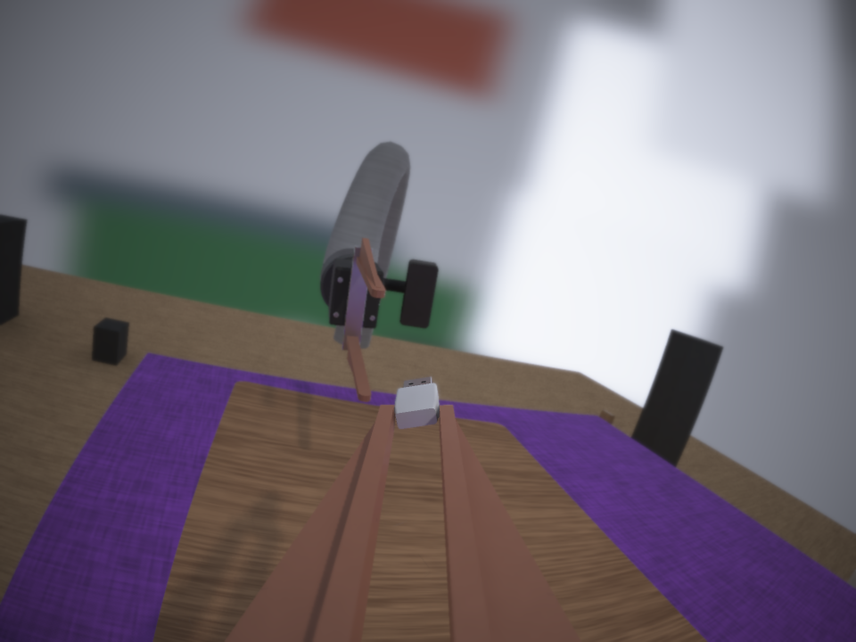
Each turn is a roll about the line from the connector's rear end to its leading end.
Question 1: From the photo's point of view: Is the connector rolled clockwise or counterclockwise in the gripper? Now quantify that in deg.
10 degrees counterclockwise

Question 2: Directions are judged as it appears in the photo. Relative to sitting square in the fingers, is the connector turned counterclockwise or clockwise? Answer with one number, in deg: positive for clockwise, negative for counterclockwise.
-10

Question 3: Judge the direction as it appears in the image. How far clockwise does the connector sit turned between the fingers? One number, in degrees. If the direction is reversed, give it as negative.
-10

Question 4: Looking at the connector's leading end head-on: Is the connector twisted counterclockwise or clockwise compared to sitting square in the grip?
clockwise
